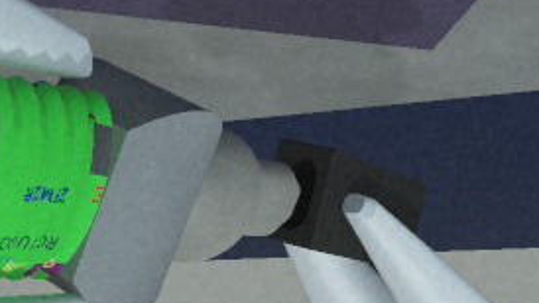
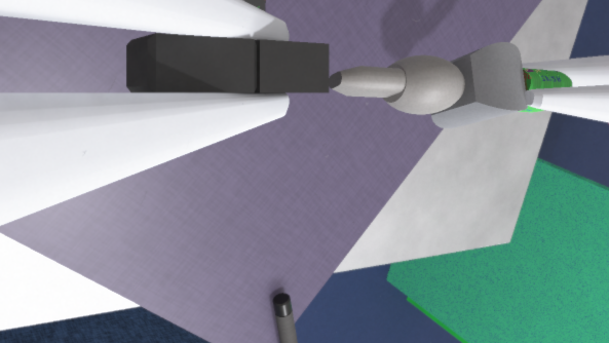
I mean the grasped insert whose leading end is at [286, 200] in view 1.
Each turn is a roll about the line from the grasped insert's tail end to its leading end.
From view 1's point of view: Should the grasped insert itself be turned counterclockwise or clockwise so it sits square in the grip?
Counterclockwise

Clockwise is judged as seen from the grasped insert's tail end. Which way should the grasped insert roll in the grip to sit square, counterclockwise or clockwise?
Counterclockwise
